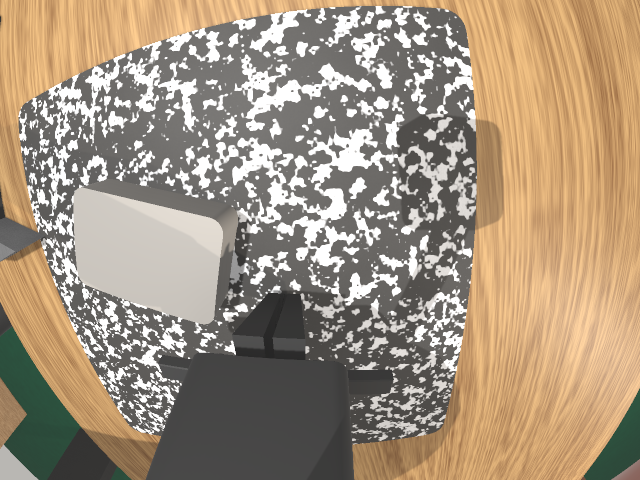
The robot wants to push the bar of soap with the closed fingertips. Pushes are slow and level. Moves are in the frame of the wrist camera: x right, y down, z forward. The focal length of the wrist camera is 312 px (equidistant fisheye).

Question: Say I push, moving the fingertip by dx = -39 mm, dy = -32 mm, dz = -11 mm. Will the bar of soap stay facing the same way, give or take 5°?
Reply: No

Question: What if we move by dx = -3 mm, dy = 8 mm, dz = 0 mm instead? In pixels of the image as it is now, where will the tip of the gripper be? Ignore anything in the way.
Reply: (280, 314)

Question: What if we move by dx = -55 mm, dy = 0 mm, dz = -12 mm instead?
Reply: (176, 300)
